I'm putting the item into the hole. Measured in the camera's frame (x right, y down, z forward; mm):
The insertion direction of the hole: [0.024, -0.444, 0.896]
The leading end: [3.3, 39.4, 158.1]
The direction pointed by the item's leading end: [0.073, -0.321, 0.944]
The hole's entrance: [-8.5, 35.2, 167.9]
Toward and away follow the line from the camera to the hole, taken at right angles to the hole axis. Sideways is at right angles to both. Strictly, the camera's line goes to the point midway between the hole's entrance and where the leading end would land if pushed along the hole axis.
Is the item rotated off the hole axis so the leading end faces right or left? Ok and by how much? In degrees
right, 3.2°

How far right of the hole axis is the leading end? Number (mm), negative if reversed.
+11.9

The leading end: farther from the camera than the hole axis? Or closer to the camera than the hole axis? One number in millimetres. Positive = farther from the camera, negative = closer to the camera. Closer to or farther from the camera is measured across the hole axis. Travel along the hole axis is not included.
-1.2

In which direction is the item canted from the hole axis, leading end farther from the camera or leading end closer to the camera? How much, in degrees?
farther, 7.4°
